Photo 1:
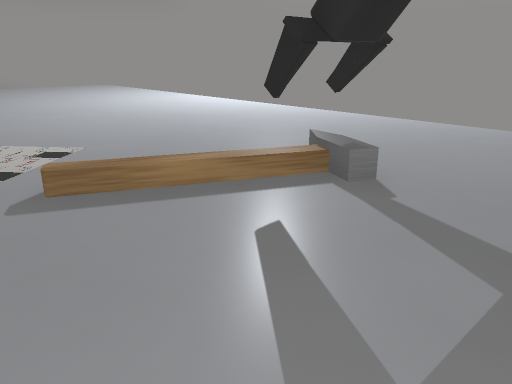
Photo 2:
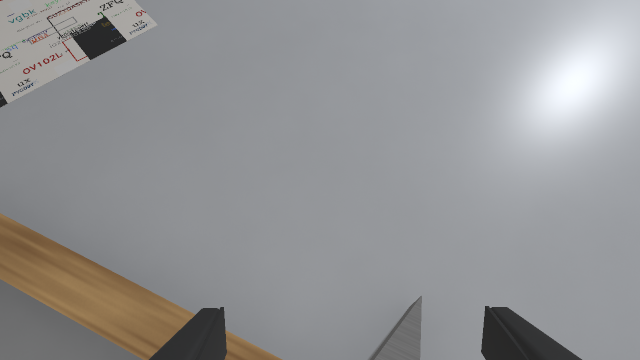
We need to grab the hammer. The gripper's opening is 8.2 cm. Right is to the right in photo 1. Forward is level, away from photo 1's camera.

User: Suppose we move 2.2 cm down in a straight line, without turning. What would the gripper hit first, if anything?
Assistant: Nothing
